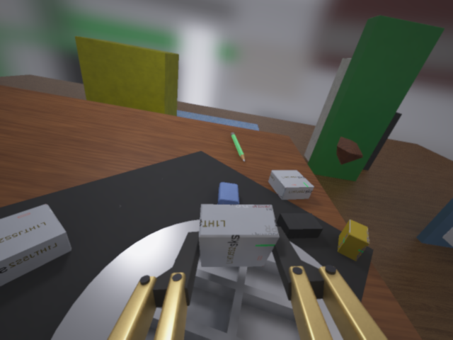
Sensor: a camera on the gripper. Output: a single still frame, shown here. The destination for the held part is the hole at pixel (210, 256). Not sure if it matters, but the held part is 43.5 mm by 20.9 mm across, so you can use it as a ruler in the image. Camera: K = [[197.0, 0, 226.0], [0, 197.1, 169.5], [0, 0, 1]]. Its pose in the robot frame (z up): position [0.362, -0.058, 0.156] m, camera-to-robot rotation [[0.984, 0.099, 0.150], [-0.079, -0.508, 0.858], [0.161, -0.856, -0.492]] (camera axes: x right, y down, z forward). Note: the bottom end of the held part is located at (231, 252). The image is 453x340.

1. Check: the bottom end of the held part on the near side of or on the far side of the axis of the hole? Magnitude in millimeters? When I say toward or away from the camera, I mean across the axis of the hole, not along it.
near side, 3.5 mm
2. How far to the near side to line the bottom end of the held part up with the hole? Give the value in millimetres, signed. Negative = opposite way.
-3.5
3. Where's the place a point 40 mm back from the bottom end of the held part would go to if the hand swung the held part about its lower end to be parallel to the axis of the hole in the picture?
(242, 211)
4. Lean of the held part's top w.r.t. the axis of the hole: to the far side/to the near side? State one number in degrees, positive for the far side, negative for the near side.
-16
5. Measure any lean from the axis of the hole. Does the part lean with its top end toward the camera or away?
toward
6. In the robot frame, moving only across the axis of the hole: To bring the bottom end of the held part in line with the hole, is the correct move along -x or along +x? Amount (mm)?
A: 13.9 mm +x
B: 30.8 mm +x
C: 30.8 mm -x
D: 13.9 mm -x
D
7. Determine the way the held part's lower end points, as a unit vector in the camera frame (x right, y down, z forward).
[-0.06, 0.70, 0.71]
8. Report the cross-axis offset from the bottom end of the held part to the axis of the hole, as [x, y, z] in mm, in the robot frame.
[-13.9, 7.1, 0.0]
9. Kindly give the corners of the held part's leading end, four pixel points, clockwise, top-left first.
(204, 239), (257, 239), (261, 265), (202, 266)
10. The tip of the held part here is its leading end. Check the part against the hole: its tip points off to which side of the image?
Right
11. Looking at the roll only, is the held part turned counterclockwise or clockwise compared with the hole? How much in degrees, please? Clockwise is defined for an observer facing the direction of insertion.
counterclockwise, 17°
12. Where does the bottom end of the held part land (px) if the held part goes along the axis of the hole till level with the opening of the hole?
(228, 265)
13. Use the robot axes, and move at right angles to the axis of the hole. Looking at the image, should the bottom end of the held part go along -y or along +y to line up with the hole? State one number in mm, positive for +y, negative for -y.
7.1
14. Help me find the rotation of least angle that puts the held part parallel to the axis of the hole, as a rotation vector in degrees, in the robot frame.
[-15, 7, 0]
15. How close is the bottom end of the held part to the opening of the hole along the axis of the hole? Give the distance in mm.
15.5 mm
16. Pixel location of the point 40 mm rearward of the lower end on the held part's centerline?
(237, 224)
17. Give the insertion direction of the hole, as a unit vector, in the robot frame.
[0.00, 0.00, -1.00]
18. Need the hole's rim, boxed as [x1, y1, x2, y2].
[174, 235, 242, 282]
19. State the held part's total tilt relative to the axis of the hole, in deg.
16°
